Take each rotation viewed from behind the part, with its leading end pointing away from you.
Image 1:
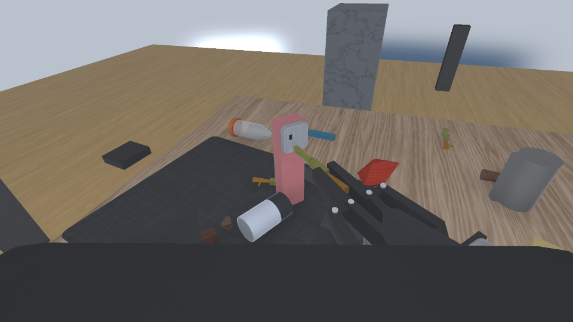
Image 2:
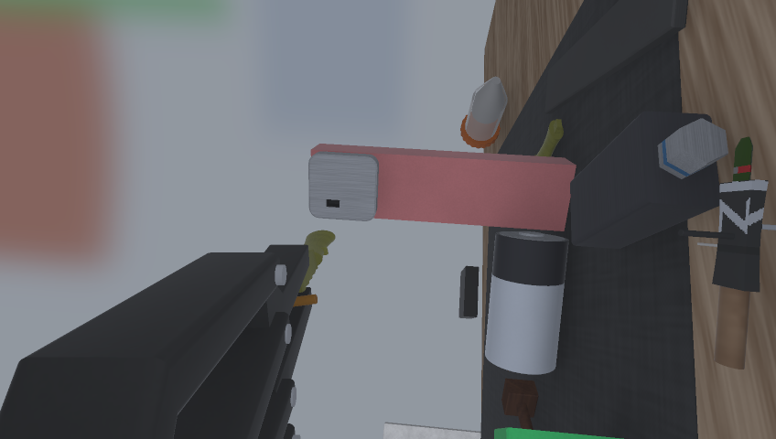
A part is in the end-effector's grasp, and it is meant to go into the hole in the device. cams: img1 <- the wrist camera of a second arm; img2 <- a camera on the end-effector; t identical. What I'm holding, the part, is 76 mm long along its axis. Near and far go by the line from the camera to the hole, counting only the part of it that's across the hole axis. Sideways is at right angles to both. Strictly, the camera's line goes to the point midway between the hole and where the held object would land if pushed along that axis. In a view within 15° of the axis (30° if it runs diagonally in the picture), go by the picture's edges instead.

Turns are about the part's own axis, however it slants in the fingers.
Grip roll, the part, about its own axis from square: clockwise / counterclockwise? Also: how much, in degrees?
10.2° counterclockwise

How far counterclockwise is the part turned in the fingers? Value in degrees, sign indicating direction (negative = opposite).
10.2

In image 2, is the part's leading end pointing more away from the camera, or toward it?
Away
